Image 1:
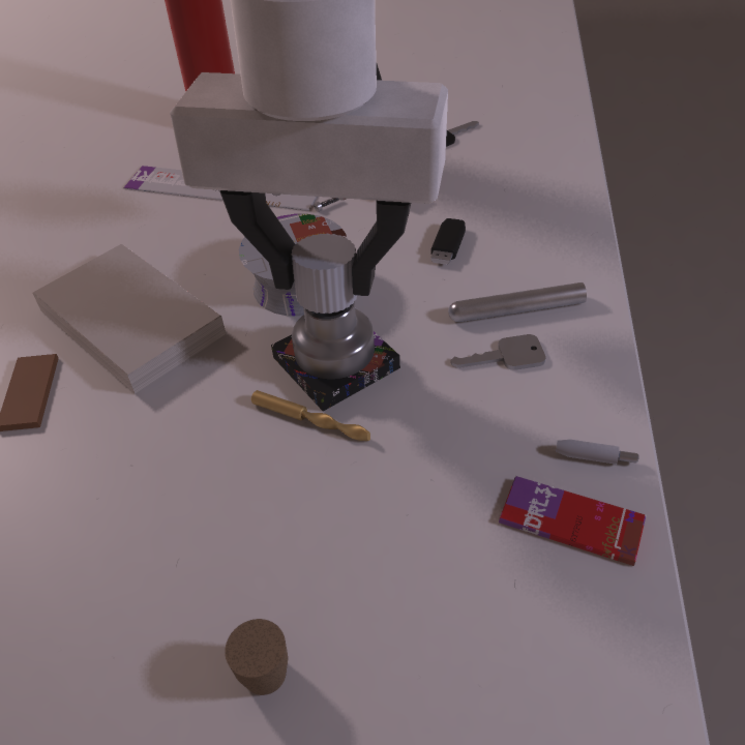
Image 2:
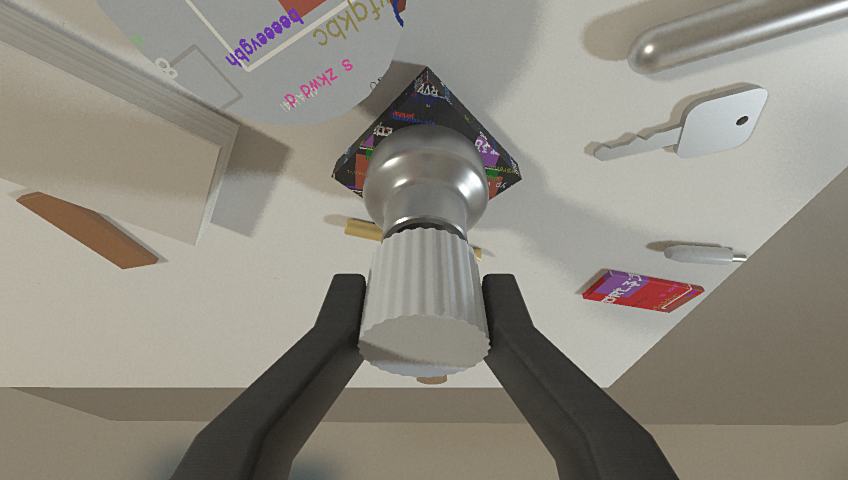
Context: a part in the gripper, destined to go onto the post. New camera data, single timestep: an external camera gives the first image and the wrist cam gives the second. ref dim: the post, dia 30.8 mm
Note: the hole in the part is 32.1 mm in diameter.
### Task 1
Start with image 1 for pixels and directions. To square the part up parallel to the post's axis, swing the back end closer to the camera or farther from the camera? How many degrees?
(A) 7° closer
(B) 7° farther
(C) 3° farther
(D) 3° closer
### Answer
D
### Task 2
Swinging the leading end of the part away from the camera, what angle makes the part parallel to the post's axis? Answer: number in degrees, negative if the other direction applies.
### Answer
3
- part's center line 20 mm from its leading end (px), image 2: (424,317)
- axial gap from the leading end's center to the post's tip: 7.6 mm
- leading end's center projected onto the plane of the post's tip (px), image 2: (424,249)
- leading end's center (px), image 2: (424,266)
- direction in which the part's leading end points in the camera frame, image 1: [0.02, 0.73, 0.68]
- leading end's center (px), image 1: (326,294)
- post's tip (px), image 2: (424,247)
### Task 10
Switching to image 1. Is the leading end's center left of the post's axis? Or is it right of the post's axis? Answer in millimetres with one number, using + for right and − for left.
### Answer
-0.4
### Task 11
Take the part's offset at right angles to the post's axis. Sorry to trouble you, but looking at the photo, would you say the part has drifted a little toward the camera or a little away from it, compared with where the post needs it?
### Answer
toward
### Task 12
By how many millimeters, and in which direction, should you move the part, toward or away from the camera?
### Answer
1.3 mm away from the camera
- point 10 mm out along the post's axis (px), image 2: (423,270)
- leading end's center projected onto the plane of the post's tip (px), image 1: (328,304)
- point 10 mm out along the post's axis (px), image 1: (327,289)
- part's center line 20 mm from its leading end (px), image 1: (324,266)
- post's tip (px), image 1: (328,302)
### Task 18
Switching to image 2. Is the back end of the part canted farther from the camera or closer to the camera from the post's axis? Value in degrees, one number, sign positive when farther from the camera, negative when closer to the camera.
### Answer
-4
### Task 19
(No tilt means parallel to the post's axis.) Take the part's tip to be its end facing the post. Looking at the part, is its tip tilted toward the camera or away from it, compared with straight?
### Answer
away
